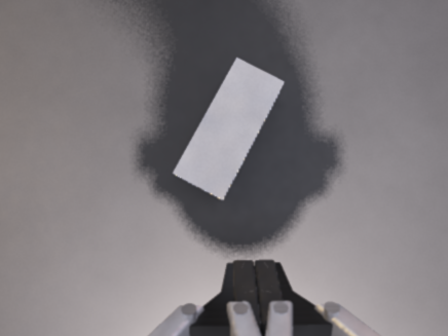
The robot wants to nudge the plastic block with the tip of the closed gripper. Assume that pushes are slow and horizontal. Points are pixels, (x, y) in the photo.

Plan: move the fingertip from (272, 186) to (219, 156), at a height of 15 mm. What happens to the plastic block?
It slides, and turns clockwise by about 35° (seen from above).
